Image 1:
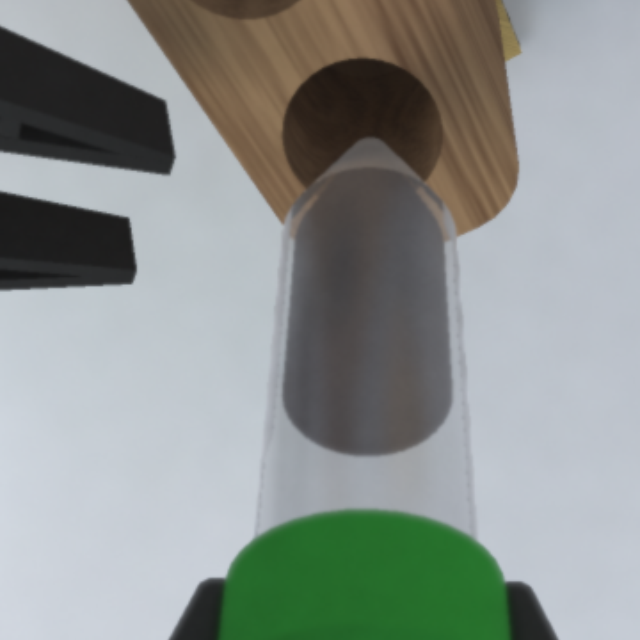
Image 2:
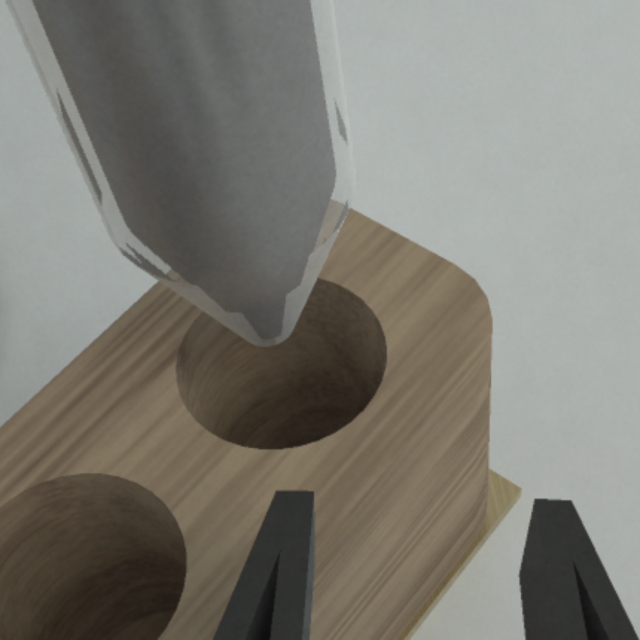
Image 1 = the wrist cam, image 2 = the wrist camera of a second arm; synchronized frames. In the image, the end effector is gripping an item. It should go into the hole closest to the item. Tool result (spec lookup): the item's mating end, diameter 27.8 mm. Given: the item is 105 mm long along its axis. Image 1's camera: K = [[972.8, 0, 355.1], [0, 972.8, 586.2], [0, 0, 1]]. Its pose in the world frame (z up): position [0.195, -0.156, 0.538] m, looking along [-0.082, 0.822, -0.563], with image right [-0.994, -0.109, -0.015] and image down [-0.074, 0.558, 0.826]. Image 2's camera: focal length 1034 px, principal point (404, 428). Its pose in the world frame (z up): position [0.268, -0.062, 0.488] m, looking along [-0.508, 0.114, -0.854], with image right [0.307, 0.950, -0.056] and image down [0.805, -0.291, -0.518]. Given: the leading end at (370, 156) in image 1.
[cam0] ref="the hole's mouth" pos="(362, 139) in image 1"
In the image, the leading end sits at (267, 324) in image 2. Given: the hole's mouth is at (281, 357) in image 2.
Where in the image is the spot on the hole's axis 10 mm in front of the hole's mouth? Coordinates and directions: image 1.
(361, 172)

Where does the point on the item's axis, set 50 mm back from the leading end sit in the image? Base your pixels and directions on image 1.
(367, 357)

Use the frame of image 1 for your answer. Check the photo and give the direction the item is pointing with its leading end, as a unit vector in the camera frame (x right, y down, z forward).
[0.02, -0.83, 0.56]

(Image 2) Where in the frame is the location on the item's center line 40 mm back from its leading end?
(197, 73)

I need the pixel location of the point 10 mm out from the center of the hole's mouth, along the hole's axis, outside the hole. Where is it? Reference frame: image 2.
(268, 311)

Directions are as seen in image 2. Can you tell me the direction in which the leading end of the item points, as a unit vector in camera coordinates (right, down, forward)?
[0.06, 0.52, 0.85]

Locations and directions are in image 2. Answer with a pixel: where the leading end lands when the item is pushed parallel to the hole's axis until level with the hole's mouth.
(275, 351)

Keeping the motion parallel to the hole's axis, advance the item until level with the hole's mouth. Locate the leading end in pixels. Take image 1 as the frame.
(370, 137)

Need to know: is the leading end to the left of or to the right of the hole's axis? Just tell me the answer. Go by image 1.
Right

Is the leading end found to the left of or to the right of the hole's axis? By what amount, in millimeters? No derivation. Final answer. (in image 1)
Right, 1.4 mm

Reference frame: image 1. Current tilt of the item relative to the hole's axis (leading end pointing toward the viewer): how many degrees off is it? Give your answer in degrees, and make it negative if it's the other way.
0

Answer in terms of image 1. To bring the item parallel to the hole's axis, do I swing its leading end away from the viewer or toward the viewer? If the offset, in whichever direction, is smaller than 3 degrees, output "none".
none

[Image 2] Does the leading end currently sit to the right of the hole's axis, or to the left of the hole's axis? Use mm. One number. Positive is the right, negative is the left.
-0.6

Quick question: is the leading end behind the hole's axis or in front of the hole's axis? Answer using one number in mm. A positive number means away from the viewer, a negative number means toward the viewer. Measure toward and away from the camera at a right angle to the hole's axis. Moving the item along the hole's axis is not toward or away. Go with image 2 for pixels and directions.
1.3

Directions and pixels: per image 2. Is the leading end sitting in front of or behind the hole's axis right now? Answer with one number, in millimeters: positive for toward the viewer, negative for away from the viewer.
-1.3
